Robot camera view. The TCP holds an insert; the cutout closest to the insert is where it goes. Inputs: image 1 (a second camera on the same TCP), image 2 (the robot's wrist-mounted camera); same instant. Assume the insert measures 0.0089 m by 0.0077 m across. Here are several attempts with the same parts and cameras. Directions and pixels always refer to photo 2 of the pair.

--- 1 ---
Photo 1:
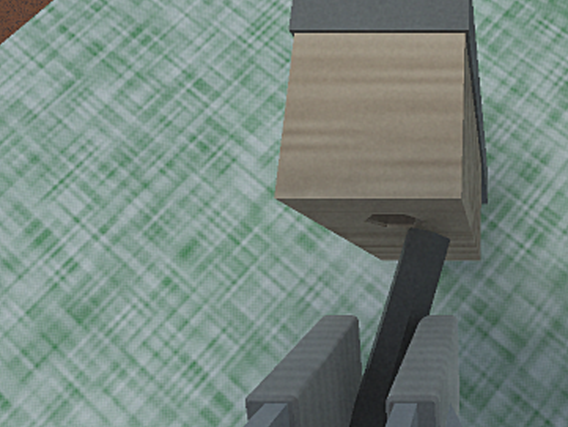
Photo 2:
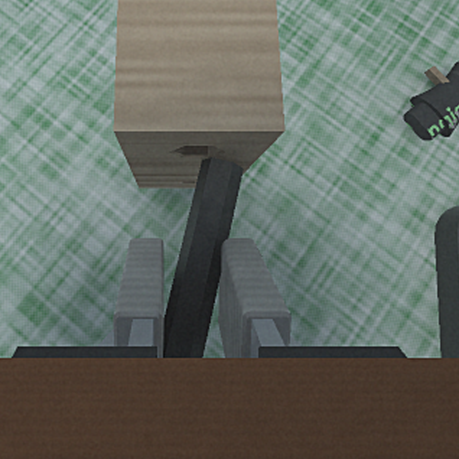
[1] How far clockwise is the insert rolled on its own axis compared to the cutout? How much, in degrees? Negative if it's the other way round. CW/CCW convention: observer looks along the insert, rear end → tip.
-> -9

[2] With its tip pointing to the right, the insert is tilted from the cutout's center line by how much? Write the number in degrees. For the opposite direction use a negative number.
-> 14

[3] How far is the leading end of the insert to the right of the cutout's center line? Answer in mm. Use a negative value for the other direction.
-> 5.1

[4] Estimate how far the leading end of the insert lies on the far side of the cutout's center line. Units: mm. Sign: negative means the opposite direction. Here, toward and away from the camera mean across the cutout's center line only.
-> 5.0
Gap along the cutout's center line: 1.5 mm

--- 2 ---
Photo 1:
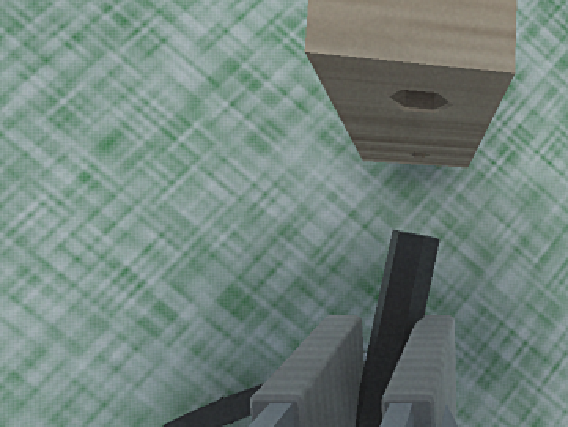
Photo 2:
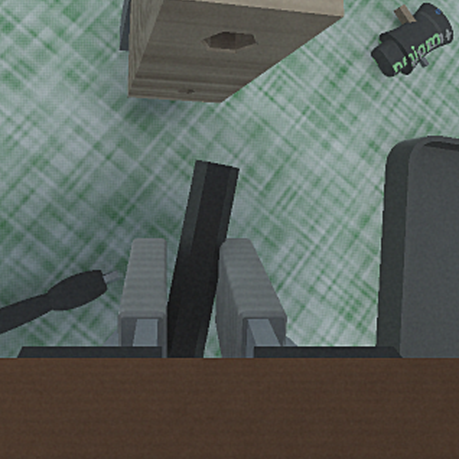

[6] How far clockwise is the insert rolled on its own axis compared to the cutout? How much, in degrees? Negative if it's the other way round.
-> -11

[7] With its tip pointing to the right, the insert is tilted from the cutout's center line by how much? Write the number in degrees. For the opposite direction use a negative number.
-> 10

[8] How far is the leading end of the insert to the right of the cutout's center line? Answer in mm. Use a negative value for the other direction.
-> -2.1

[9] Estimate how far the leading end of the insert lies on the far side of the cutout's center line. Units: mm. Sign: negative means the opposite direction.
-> 7.7
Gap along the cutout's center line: 21.9 mm

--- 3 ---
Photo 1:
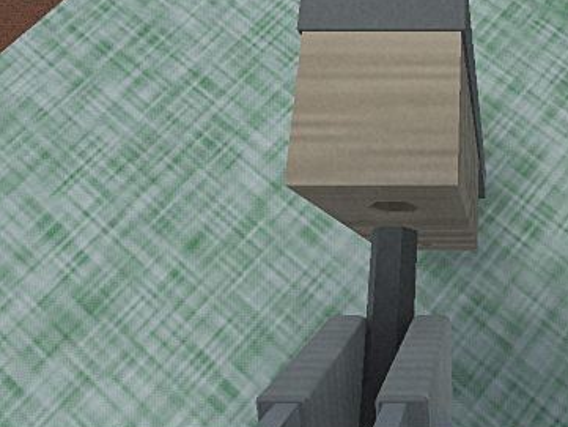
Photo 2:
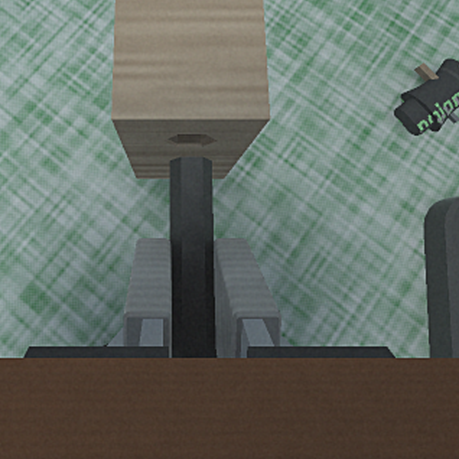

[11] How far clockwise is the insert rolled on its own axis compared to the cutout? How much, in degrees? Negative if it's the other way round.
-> 0

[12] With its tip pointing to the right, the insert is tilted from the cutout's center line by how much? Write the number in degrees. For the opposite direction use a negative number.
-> 0

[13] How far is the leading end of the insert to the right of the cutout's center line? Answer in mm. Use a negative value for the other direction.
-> 0.0

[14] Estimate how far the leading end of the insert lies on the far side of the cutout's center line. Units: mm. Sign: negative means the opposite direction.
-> 0.0
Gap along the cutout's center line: 4.3 mm

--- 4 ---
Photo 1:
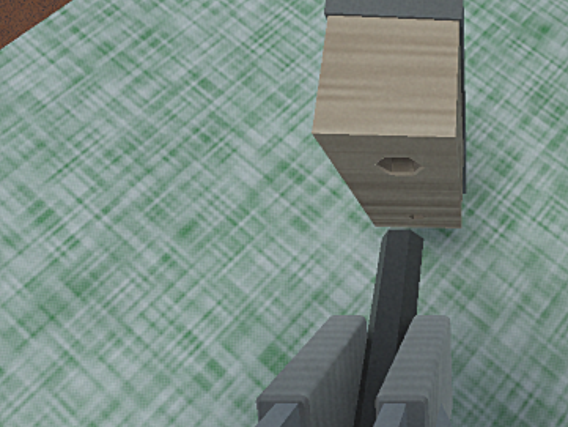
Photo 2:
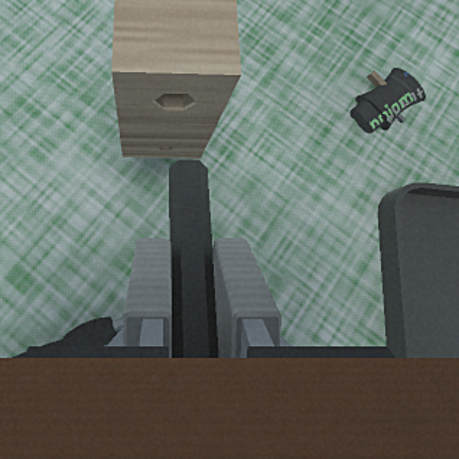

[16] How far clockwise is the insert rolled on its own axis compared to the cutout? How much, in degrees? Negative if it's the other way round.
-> -4

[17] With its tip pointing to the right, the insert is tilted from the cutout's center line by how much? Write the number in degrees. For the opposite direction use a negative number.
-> -1

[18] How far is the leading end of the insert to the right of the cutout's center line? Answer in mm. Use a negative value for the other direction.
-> 2.9

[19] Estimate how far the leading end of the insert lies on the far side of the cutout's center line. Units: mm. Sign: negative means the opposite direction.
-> -4.0
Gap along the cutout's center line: 18.4 mm

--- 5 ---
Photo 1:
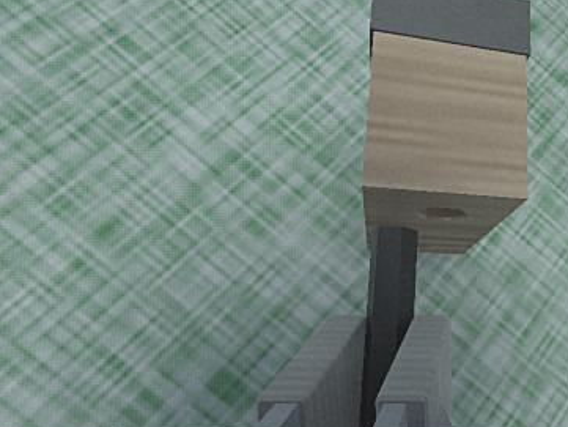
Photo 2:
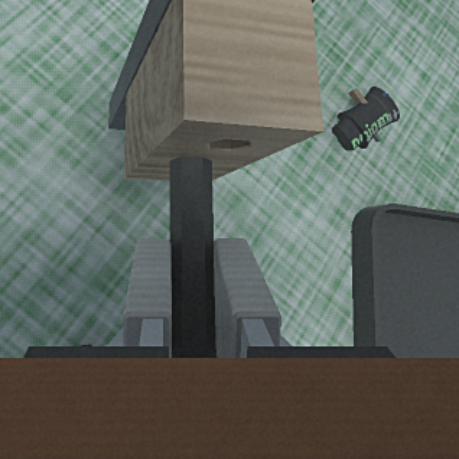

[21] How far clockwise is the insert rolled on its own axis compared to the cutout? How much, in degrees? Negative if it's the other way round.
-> -15

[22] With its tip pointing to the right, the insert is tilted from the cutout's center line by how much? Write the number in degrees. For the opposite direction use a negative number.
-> 0

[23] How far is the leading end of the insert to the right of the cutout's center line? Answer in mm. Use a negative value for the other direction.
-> -8.1

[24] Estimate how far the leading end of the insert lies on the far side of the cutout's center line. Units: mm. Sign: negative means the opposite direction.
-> -3.6
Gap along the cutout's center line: 4.0 mm

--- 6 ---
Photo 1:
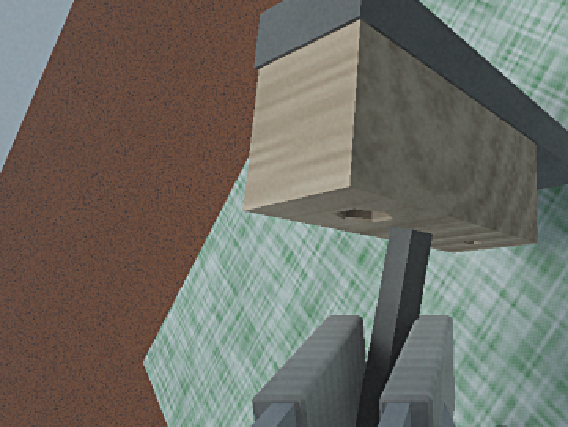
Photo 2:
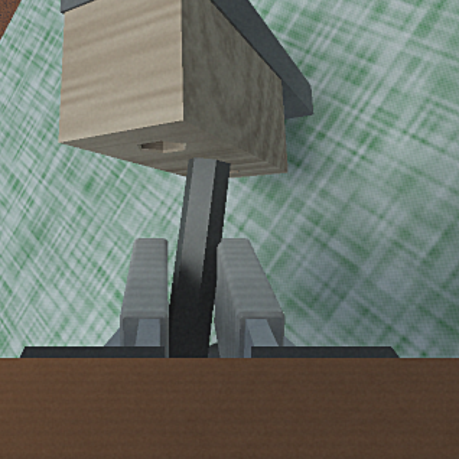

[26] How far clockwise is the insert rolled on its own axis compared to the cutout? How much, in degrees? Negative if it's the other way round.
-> 14

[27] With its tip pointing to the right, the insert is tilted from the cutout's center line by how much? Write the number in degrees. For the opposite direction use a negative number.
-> 9

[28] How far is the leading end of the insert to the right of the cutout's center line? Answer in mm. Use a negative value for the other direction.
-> 9.7

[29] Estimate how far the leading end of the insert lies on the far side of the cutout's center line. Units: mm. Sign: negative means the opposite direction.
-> -1.3
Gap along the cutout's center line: 3.5 mm
